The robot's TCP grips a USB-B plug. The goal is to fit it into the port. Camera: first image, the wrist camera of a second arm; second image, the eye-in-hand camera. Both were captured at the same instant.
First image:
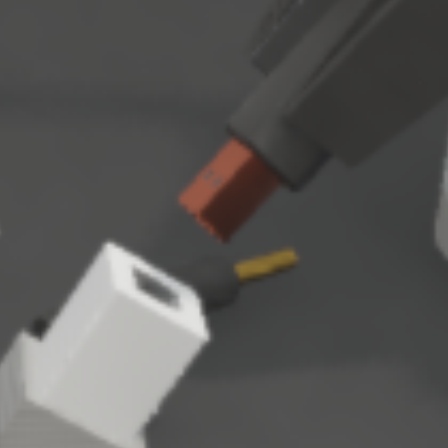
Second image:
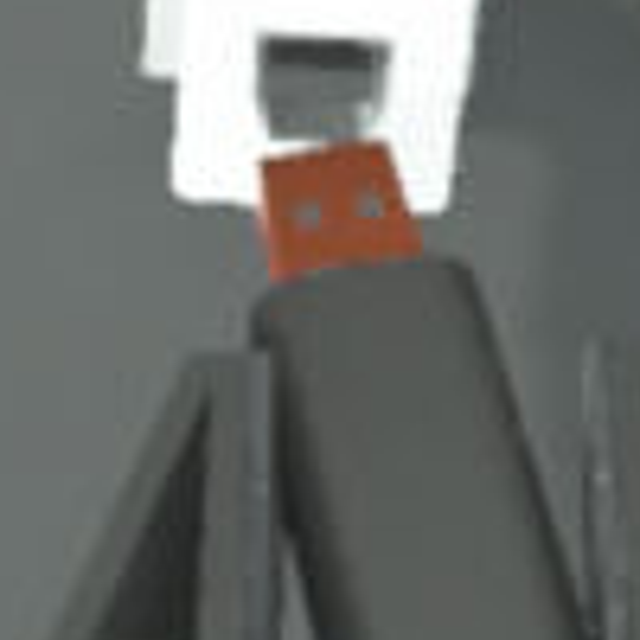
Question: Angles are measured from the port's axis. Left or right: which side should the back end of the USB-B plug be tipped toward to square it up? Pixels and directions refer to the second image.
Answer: Left
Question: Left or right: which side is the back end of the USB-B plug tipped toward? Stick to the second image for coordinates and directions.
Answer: Right
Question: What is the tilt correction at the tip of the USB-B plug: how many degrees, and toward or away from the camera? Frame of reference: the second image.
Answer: 13° away from the camera
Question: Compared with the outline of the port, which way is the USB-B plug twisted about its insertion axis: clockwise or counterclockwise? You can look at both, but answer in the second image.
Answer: It's twisted counterclockwise.
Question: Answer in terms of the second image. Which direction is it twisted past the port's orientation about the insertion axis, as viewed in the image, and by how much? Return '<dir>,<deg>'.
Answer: counterclockwise,7
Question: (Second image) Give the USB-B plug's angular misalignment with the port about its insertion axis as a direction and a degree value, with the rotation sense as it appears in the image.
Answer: anticlockwise 7 deg
